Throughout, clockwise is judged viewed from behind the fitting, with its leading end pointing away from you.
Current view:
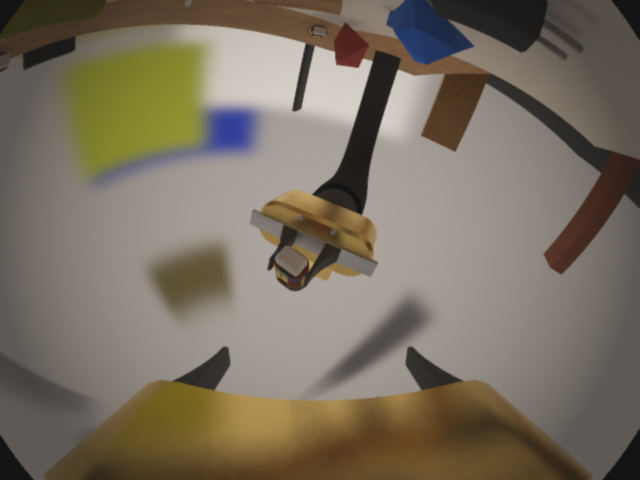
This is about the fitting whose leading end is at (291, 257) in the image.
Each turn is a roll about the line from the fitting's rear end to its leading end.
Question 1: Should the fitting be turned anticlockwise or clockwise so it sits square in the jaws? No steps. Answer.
Clockwise
